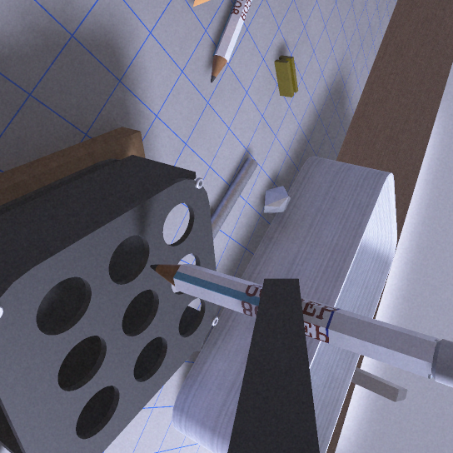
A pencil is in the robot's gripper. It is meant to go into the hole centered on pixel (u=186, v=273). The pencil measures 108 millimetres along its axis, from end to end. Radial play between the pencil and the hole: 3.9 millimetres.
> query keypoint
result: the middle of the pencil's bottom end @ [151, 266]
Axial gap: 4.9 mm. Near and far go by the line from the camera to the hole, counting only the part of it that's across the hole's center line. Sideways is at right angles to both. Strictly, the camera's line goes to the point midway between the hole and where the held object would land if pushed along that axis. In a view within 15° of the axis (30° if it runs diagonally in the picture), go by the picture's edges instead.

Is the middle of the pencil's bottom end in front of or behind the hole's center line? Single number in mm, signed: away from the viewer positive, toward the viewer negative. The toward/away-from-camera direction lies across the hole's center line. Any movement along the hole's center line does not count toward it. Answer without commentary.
-29.0

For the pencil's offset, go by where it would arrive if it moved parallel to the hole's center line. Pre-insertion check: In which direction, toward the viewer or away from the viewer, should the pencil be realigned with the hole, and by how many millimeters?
Away from the viewer, 29.0 mm

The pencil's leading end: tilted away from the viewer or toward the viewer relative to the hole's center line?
away

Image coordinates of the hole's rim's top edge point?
[195, 254]

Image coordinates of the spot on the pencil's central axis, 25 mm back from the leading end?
[205, 283]

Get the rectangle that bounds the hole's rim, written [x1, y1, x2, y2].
[171, 253, 200, 294]

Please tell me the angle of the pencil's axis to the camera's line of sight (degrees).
46

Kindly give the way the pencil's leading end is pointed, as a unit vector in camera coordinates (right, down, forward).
[-0.87, -0.11, 0.48]

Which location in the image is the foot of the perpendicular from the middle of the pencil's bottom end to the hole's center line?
[195, 277]

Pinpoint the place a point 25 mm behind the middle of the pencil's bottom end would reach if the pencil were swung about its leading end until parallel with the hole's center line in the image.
[206, 289]

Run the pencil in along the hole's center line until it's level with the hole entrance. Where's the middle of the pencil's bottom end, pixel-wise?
[141, 261]

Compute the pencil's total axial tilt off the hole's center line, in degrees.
6
